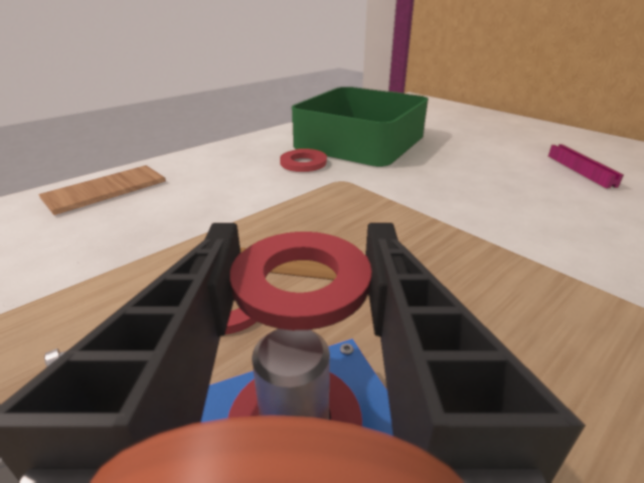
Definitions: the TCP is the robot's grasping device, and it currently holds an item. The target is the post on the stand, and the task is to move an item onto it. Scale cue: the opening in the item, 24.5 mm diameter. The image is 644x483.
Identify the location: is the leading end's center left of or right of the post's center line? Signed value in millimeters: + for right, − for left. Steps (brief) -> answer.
Leading end at (301, 282), post at (290, 349)
Gap along the axis ≈ 6.2 mm
Pushed straight on, it lands at (302, 296)
Its miss has a component of 13.7 px right
Scale that way ≈ 3.18 px/mm
Offset = 13.7 / 3.18 = 4.3 mm
So: 4.3

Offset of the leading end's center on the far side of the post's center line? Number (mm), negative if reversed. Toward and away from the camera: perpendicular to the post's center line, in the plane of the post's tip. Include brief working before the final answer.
Leading end at (301, 282), post at (290, 349)
Gap along the axis ≈ 6.2 mm
Pushed straight on, it lands at (302, 296)
Its miss has a component of 52.1 px away from the camera
Scale that way ≈ 2.24 px/mm
Offset = 52.1 / 2.24 = 23.3 mm
So: 23.3

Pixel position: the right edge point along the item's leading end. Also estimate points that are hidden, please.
(368, 278)

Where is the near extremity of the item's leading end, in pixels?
(304, 331)

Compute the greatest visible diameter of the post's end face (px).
65 px

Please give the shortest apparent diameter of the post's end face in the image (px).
49 px

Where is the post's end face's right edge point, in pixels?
(322, 347)

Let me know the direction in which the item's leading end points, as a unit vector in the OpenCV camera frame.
[0.00, 0.84, 0.54]

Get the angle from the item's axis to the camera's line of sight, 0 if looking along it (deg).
51 degrees

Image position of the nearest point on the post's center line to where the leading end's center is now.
(289, 334)

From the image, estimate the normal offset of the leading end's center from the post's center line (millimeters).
23.6 mm
